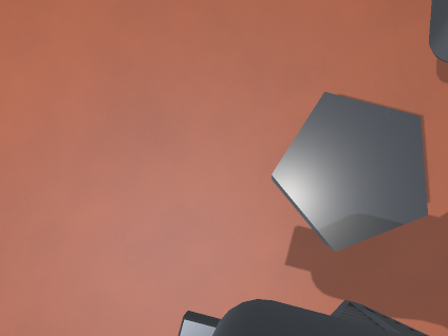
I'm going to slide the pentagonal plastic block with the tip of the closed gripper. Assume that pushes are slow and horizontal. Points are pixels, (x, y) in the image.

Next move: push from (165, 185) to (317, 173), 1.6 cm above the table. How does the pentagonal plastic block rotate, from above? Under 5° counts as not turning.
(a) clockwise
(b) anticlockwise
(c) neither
c
